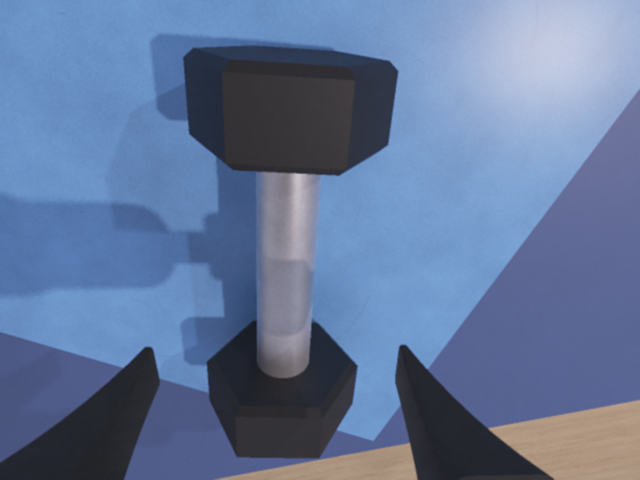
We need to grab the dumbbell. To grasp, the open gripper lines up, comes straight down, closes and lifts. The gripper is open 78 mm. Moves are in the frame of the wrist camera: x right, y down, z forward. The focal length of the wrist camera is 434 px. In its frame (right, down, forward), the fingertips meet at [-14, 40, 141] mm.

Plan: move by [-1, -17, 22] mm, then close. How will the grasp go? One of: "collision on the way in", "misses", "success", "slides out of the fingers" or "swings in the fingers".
misses
